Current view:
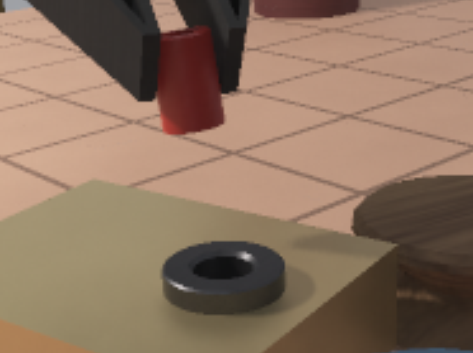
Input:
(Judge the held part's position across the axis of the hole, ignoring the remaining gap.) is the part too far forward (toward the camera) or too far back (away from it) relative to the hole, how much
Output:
too far forward, 7.6 mm

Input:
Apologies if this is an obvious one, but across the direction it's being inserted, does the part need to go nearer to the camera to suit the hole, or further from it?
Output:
further

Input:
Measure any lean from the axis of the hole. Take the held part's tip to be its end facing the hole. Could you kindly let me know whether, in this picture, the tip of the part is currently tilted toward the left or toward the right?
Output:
The tip is tilted toward the right.

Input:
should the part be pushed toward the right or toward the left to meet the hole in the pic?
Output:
toward the right

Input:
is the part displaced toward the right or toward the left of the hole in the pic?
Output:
toward the left

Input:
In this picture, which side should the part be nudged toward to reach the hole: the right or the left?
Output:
It should be nudged toward the right.
